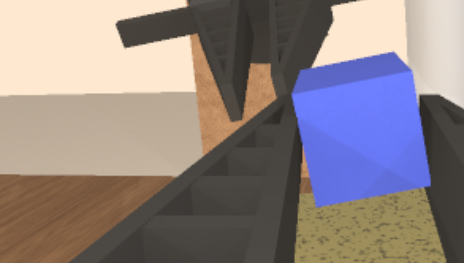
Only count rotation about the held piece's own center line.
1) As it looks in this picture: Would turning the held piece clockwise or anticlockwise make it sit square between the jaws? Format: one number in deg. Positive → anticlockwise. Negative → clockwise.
-11
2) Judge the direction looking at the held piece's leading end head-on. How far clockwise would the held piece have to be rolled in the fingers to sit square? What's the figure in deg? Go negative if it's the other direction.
-11
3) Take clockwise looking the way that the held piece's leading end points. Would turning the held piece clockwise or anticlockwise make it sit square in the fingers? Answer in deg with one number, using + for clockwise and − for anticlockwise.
11
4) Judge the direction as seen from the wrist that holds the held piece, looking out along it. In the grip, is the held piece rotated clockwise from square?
No
